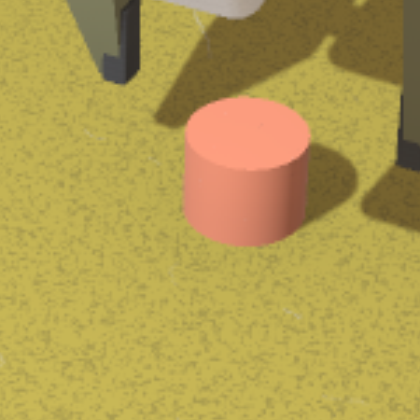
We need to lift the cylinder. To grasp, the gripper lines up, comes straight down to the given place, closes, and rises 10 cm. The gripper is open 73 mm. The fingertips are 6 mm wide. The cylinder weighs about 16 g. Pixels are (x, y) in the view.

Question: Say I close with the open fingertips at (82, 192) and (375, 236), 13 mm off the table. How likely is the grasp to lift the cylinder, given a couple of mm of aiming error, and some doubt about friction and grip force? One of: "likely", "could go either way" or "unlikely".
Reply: unlikely
